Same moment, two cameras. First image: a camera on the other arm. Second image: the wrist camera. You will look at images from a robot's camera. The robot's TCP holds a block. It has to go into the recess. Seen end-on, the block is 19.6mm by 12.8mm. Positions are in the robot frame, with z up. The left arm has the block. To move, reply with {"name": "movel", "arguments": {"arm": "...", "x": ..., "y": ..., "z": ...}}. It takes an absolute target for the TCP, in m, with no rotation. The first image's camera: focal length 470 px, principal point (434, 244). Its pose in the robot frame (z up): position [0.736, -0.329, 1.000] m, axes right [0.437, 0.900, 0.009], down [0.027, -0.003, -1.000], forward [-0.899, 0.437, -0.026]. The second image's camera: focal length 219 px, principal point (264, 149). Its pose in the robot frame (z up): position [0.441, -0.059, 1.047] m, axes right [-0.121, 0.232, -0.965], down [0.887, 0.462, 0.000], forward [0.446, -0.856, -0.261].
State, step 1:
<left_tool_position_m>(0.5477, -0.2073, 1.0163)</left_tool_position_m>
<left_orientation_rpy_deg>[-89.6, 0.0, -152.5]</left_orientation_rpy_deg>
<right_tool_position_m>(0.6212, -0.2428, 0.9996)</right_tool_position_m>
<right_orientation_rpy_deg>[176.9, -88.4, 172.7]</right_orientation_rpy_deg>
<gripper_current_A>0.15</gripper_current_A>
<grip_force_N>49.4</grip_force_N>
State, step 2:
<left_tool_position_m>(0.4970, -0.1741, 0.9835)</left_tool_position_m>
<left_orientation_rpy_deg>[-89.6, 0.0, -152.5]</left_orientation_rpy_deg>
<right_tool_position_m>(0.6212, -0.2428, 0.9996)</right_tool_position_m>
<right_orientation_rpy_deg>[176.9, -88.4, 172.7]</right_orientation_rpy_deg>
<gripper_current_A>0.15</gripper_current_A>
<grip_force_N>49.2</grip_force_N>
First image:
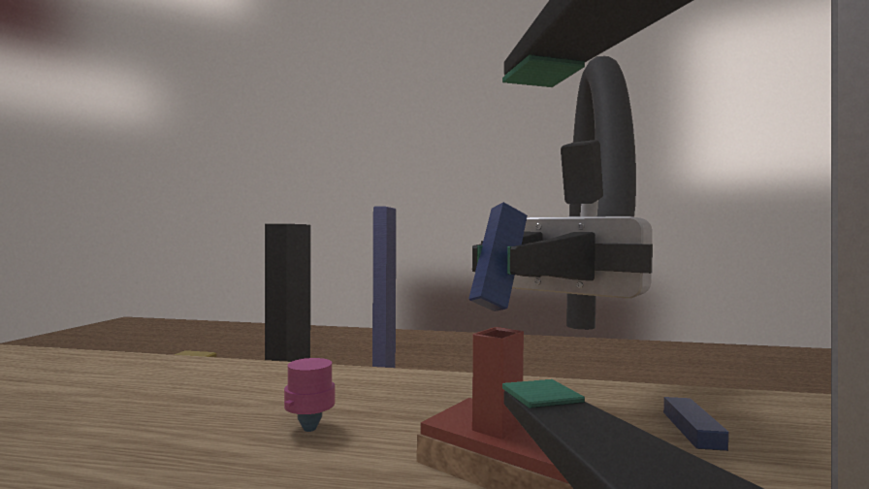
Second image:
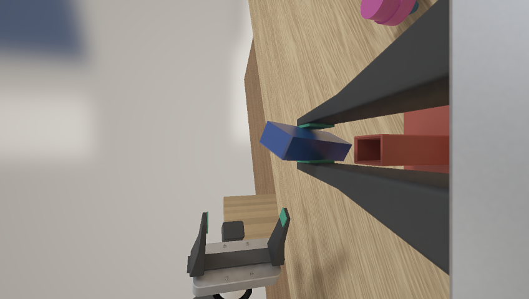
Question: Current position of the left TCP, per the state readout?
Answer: (0.4970, -0.1741, 0.9835)
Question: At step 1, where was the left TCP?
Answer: (0.5477, -0.2073, 1.0163)
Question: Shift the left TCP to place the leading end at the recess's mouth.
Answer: {"name": "movel", "arguments": {"arm": "left", "x": 0.4951, "y": -0.1648, "z": 0.9662}}
